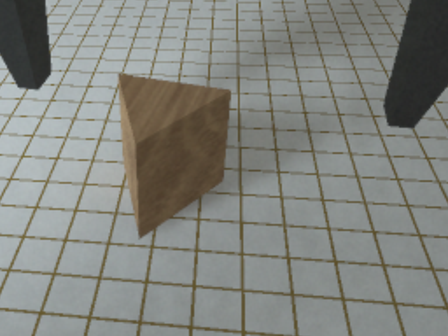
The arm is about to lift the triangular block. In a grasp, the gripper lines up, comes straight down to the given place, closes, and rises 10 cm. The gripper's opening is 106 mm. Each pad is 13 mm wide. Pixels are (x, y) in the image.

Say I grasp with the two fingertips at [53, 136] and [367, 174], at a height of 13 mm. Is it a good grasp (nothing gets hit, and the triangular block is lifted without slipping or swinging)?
Yes.
